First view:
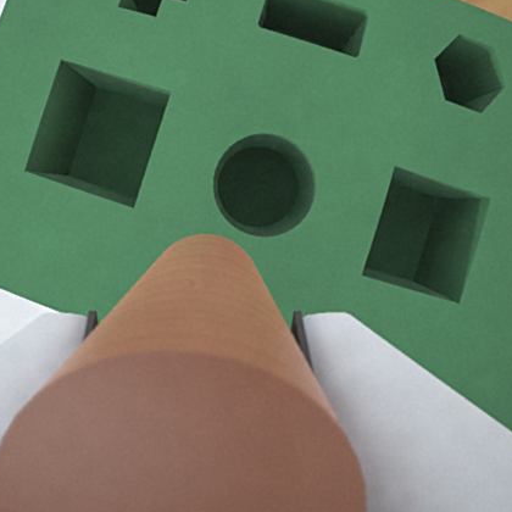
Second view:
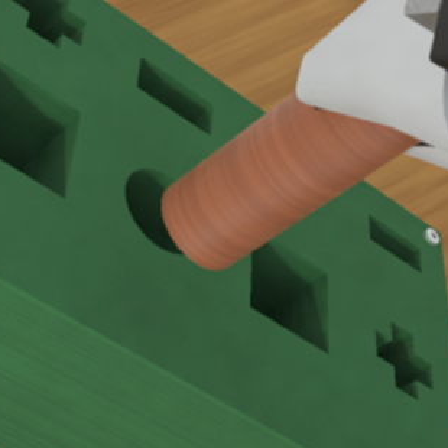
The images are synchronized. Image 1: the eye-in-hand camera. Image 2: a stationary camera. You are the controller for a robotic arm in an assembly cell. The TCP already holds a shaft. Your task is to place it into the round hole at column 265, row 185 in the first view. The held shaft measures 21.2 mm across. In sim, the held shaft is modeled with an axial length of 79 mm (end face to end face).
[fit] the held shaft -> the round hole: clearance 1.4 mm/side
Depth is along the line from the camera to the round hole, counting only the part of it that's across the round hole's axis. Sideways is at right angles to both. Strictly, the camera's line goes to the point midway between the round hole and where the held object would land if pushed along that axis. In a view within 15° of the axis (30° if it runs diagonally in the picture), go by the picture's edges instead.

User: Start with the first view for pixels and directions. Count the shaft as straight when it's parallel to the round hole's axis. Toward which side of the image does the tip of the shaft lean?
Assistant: Left
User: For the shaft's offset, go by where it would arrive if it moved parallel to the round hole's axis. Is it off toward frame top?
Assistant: No
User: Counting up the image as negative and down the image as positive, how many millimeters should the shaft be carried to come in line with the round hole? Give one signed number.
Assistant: -20.2 mm
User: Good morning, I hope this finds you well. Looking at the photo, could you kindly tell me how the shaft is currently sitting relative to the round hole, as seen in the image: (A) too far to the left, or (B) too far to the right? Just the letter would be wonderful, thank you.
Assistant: A
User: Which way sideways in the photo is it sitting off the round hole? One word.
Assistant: left
